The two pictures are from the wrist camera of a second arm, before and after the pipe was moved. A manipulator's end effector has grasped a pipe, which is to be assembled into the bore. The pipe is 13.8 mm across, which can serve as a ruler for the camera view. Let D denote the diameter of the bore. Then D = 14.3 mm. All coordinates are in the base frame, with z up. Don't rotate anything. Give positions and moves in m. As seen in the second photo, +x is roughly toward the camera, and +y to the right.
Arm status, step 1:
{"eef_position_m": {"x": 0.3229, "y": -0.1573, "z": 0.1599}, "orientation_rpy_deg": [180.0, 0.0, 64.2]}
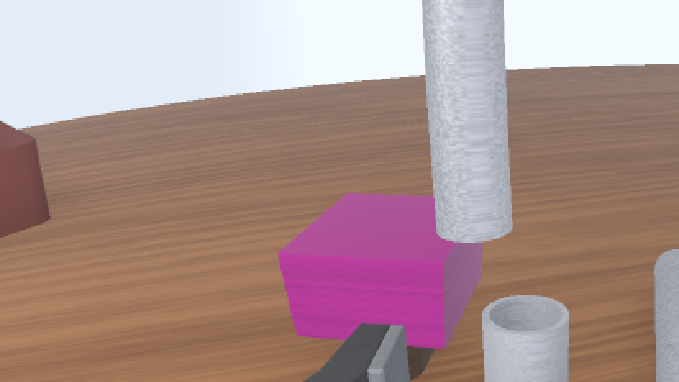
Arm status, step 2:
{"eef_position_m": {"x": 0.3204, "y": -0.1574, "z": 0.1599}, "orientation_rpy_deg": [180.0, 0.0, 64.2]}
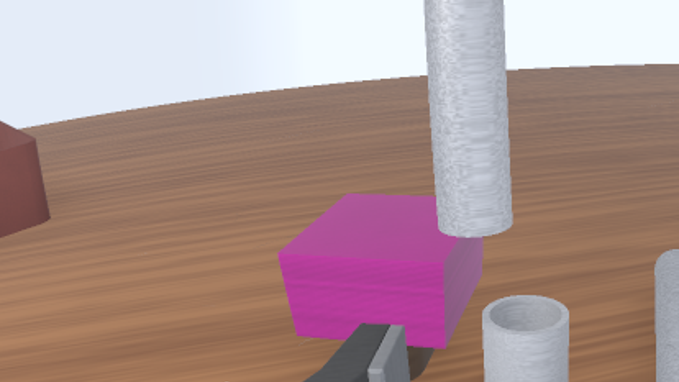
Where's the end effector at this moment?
{"x": 0.3204, "y": -0.1574, "z": 0.1599}
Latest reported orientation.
[180.0, 0.0, 64.2]
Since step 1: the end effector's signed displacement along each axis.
{"x": -0.0025, "y": -0.0001, "z": 0.0000}
